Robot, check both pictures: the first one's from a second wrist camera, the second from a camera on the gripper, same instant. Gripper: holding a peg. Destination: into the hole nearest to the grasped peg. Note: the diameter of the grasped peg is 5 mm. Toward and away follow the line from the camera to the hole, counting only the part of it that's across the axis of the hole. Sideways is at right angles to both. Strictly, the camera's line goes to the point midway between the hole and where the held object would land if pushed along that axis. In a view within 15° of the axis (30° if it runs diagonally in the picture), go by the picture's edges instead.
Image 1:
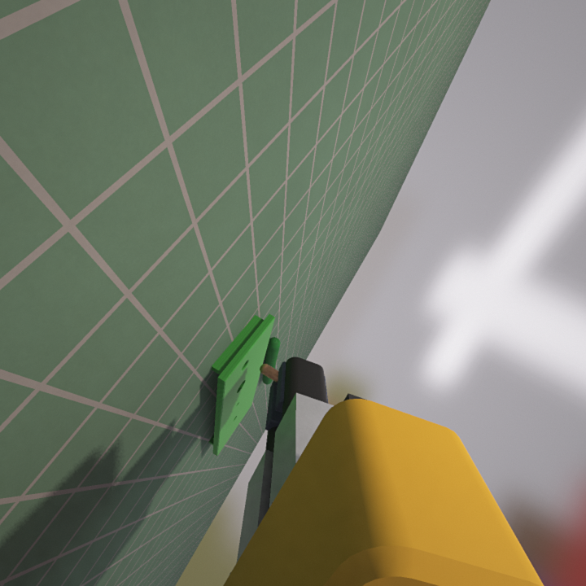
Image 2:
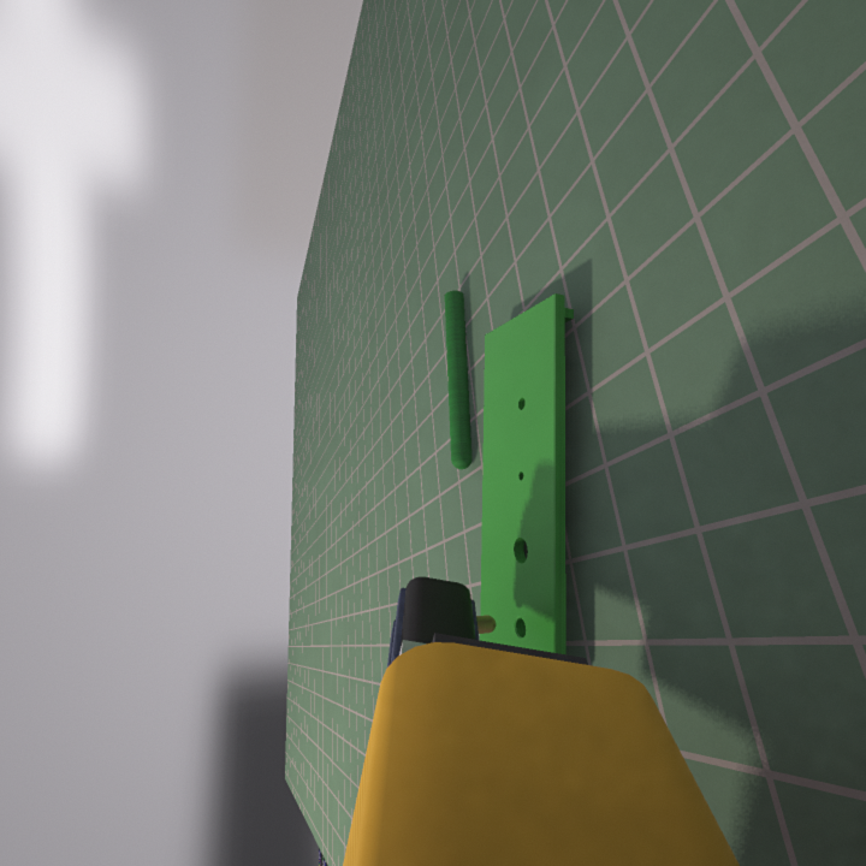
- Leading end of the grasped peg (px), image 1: x=260, y=366
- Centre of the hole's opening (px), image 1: x=245, y=365
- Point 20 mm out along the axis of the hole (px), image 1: x=281, y=387
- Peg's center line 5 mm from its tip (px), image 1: x=269, y=371
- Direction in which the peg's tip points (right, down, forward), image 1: [-0.86, -0.47, 0.18]
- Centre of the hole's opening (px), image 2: x=520, y=627
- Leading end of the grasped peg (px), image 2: x=494, y=623
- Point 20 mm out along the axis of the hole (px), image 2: x=459, y=633
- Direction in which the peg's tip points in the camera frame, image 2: [0.92, 0.07, 0.38]
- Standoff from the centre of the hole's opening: 6 mm
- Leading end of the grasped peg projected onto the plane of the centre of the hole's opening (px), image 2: x=512, y=621
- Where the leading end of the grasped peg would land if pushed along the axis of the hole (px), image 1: x=249, y=359
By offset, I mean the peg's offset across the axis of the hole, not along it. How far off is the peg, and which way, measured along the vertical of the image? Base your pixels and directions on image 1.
3 mm toward the top
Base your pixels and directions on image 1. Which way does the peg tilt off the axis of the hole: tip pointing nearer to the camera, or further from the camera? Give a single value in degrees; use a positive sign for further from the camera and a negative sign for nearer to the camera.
0
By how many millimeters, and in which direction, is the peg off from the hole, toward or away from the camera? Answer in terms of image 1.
2 mm away from the camera
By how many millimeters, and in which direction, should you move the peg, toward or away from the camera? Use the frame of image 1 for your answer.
2 mm toward the camera
